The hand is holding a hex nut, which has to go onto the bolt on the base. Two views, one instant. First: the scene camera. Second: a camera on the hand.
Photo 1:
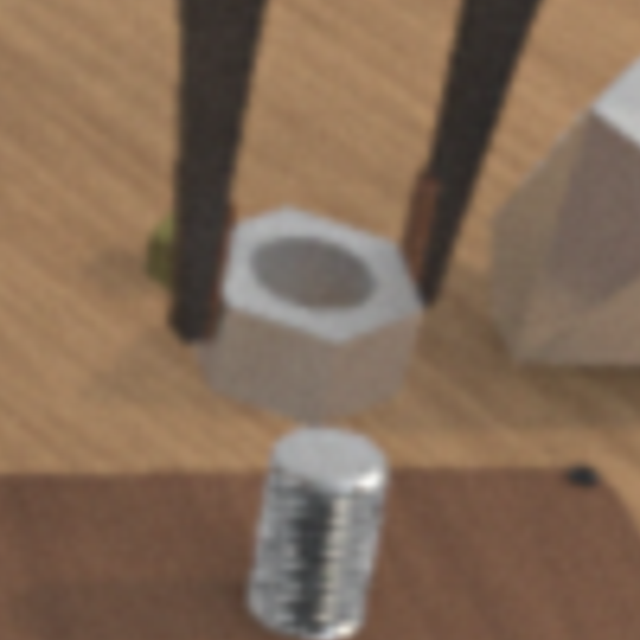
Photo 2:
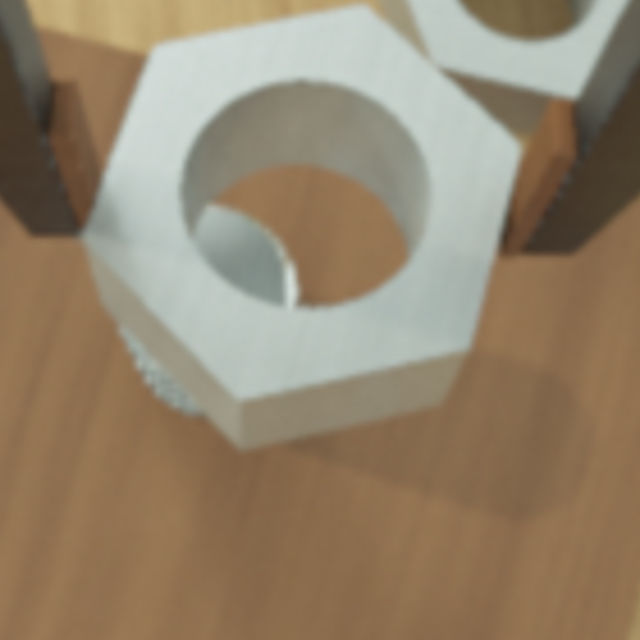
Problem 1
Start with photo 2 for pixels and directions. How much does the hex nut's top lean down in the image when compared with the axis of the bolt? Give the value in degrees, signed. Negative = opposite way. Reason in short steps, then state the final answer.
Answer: Lower end at (298, 265)
10 mm back along its center line: (302, 223)
If it were straight, that would be at (302, 238)
The difference has a component of 15.1 px up in the image
At about 11.25 px/mm, that's 15.1 / 11.25 = 1.3 mm
Its top leans asin(1.3 / 10) = 7° that way, so its lower end points down in the image
Answer: -7

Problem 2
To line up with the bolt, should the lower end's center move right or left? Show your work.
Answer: Lower end at (298, 265), bolt at (204, 291)
Gap along the axis ≈ 19.0 mm
Pushed straight on, it lands at (293, 306)
Its miss has a component of 89.0 px right
Scale that way ≈ 9.39 px/mm
Offset = 89.0 / 9.39 = 9.5 mm
Answer: Left

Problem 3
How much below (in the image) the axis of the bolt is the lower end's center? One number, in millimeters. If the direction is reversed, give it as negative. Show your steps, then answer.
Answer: Lower end at (298, 265), bolt at (204, 291)
Gap along the axis ≈ 19.0 mm
Pushed straight on, it lands at (293, 306)
Its miss has a component of 15.7 px down in the image
Scale that way ≈ 9.18 px/mm
Offset = 15.7 / 9.18 = 1.7 mm
Answer: 1.7
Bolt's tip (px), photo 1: (330, 455)
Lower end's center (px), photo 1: (291, 359)
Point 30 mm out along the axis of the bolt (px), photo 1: (356, 295)
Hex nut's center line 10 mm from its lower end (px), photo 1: (303, 309)
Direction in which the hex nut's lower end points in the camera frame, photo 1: [-0.15, 0.74, 0.65]
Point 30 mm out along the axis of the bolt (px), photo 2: (191, 215)
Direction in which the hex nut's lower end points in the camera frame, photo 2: [0.00, 0.32, 0.95]
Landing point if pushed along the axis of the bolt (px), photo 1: (276, 460)
